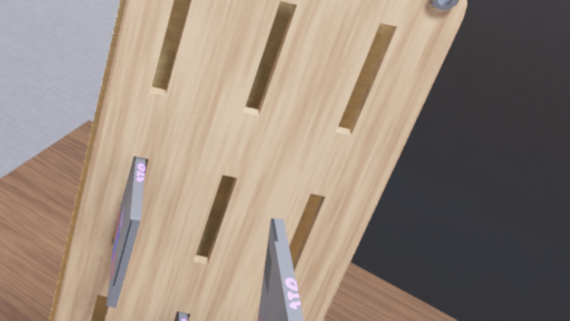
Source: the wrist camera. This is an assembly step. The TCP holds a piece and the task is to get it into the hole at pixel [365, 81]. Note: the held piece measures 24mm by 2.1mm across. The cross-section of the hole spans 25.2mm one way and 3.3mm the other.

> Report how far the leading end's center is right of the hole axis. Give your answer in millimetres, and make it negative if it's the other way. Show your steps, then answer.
Leading end at (269,272), hole at (365,81)
Gap along the axis ≈ 32.1 mm
Pushed straight in, it lands at (254,163)
Its miss has a component of 128.3 px left
Scale that way ≈ 5.03 px/mm
Offset = 128.3 / 5.03 = 25.5 mm
Answer: -25.5
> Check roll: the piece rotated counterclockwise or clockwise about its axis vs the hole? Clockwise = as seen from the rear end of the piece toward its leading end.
Counterclockwise
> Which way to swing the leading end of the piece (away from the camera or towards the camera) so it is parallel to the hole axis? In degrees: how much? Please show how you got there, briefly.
Leading end at (269,272)
10 mm back along its center line: (276,316)
If it were straight, that would be at (275,317)
The difference has a component of 0.5 px towards the camera
At about 4.61 px/mm, that's 0.5 / 4.61 = 0.1 mm
Its rear end leans asin(0.1 / 10) = 1° that way, so its leading end points away from the camera
Answer: 1° towards
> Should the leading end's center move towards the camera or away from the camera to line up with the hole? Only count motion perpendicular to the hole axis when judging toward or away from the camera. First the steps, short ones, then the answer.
Leading end at (269,272), hole at (365,81)
Gap along the axis ≈ 32.1 mm
Pushed straight in, it lands at (254,163)
Its miss has a component of 54.8 px away from the camera
Scale that way ≈ 4.14 px/mm
Offset = 54.8 / 4.14 = 13.2 mm
Answer: Towards
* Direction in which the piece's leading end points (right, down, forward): [0.07, -0.45, 0.89]
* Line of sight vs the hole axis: 32°
